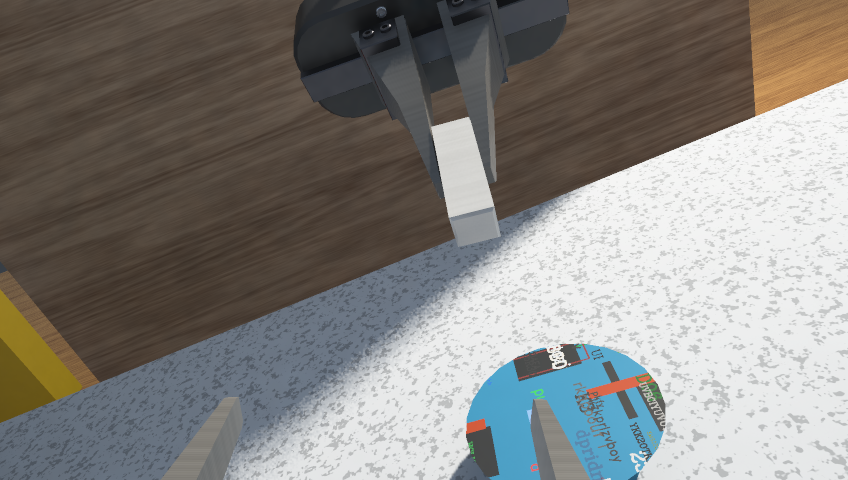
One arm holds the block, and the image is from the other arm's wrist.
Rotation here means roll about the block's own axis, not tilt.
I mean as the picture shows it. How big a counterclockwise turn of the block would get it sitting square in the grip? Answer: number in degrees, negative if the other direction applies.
4
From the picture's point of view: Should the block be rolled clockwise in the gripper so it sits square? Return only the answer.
No
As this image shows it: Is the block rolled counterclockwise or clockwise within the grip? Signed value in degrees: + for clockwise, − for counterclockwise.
4
